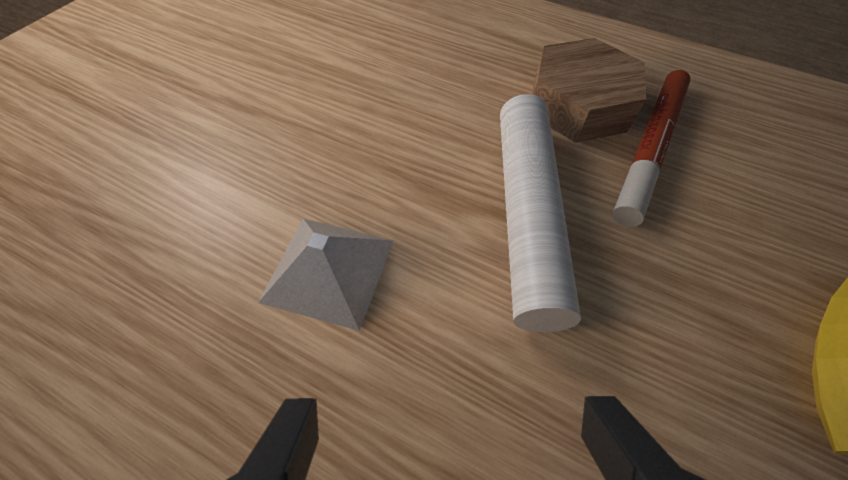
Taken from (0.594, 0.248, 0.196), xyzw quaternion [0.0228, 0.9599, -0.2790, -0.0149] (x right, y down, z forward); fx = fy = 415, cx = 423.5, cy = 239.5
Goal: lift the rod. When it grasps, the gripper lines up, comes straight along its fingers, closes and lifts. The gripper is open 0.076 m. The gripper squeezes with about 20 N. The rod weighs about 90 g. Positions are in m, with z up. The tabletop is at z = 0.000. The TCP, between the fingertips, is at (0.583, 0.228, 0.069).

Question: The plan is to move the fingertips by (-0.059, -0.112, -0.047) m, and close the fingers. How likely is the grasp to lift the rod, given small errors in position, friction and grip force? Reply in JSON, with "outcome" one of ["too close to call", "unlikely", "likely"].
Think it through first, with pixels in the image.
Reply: Open fingertips: (466, 201) and (608, 202)
Their height above the table: 0.022 m
Way in: clear.
The fingers overlap it by 0.019 m from their tips.
Width at the pads: 0.029 m
Once gripped, the pads press on it about 5° from head-on.
Weight: about 90 g
Center of mass: (533, 200)
The pads can hold that.
Answer: {"outcome": "likely"}

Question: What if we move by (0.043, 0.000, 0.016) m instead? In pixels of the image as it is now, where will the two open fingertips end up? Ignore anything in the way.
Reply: (131, 417) and (437, 414)
